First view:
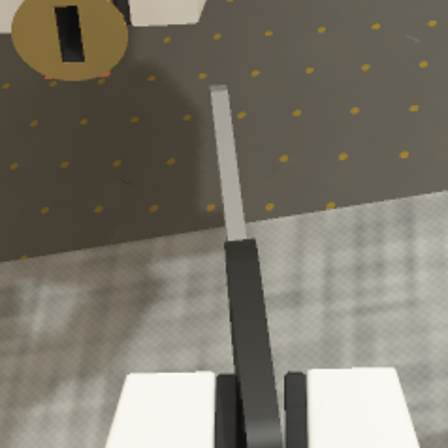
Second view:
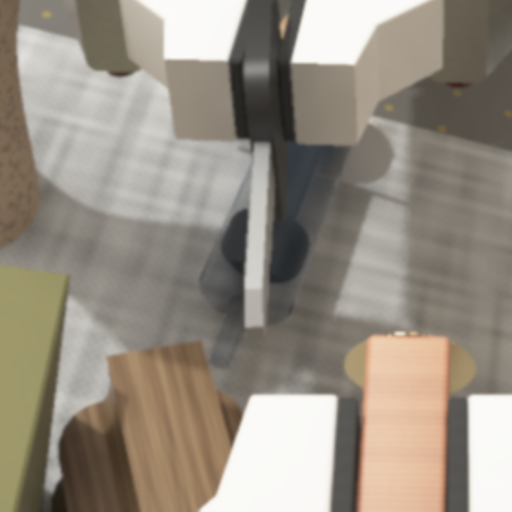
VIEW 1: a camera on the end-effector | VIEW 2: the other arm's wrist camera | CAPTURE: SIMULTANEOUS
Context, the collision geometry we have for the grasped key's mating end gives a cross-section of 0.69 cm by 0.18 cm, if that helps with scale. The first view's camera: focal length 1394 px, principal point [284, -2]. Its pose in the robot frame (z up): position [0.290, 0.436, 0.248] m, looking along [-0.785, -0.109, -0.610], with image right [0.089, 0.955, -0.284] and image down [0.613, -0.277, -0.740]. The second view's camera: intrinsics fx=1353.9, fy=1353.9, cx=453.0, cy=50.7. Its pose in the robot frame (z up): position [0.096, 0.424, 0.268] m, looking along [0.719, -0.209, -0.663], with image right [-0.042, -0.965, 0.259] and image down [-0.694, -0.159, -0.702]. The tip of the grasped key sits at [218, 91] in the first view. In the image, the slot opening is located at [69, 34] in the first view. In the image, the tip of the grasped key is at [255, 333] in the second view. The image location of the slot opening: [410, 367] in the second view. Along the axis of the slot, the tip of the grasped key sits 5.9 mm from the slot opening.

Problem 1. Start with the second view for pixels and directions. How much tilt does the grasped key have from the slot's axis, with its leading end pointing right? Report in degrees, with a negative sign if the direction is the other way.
+4

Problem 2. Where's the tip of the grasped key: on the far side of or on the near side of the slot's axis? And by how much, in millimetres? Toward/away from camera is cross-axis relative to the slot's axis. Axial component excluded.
Far side, 6.0 mm

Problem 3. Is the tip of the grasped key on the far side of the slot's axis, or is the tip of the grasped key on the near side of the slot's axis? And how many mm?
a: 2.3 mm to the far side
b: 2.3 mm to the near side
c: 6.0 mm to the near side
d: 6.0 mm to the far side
d

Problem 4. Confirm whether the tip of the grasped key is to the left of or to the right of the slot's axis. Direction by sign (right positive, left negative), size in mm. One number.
-15.8

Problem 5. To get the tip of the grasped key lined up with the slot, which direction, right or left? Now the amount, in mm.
Right, 15.8 mm

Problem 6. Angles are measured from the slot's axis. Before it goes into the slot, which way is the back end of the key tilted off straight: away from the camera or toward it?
The back end is tilted 12° away from the camera.

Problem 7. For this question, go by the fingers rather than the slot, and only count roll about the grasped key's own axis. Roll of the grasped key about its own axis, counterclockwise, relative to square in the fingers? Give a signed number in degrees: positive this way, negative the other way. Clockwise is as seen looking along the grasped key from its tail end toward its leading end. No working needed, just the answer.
-1

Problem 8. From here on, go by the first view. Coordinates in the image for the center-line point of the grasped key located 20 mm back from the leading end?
[236, 242]

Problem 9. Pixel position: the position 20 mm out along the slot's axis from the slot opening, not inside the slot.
[49, 151]

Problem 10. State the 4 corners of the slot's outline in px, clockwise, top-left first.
[54, 6], [77, 5], [85, 61], [62, 62]

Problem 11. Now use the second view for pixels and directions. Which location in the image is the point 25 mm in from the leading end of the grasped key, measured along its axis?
[264, 170]

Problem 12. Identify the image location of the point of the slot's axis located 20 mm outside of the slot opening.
[417, 200]

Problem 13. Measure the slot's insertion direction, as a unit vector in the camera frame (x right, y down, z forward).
[-0.02, 0.74, -0.67]

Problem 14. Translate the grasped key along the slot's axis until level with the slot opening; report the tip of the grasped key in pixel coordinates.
[248, 385]

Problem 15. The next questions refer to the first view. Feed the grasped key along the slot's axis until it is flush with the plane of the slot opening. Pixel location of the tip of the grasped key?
[218, 59]
